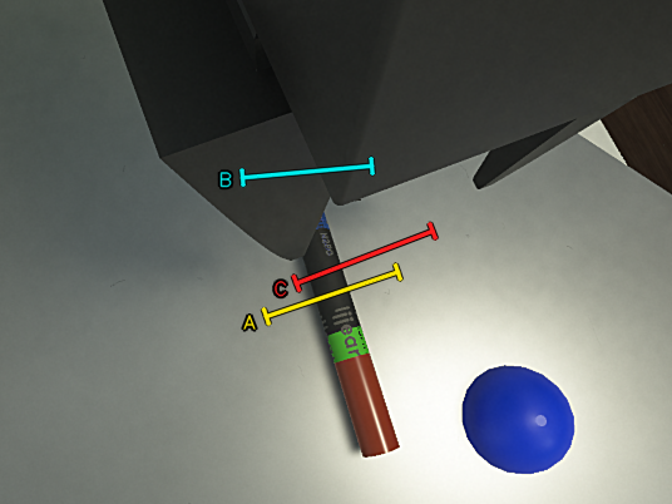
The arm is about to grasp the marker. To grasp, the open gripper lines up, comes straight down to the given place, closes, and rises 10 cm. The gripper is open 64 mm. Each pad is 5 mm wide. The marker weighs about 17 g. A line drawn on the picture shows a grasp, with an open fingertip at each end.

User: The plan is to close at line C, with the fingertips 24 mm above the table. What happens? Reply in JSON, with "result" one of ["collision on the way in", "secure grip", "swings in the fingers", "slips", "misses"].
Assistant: {"result": "misses"}
